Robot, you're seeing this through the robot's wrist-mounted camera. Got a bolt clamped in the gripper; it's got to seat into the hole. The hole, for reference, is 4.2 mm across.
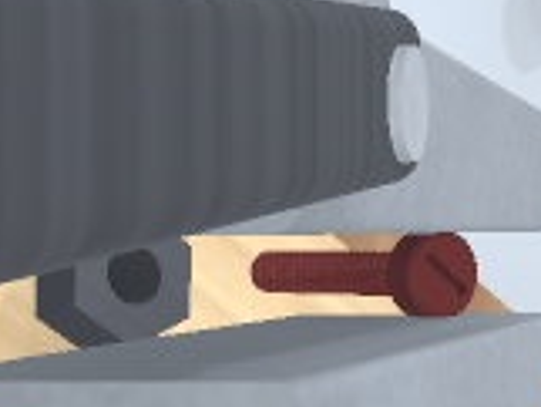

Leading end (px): (267, 271)
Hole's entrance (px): (134, 274)
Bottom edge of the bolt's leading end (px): (270, 292)
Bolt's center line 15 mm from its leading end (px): (401, 273)
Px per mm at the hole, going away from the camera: 12.7
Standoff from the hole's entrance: 0.006 m
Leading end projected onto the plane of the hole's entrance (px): (221, 283)
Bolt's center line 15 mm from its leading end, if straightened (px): (401, 236)
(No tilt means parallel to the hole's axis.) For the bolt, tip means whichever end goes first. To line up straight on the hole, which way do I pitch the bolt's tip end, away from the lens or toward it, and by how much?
Toward the lens, 3°
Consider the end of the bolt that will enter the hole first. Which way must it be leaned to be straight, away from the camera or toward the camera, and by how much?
Toward the camera, 3°
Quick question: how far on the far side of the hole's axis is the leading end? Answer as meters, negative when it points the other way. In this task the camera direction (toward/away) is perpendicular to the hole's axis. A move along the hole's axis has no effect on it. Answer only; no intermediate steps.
0.007
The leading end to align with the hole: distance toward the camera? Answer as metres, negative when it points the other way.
0.007
